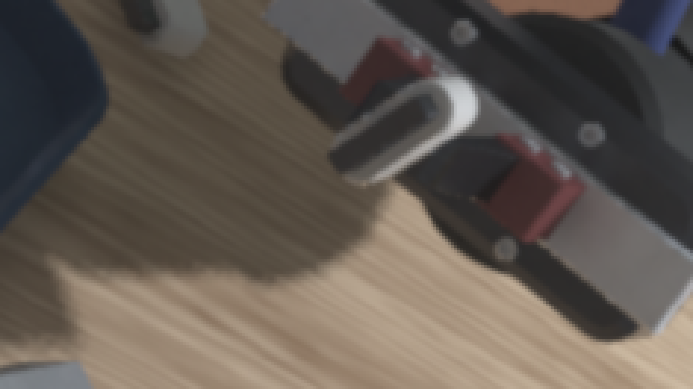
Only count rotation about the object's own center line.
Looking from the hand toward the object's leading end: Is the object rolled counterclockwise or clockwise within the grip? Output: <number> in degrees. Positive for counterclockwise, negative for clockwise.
22
